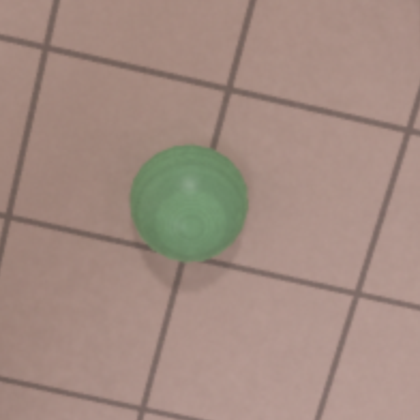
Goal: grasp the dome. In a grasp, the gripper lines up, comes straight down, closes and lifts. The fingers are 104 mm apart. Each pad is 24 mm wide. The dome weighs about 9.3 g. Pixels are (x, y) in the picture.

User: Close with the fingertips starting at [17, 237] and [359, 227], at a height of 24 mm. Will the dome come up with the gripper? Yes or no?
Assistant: No
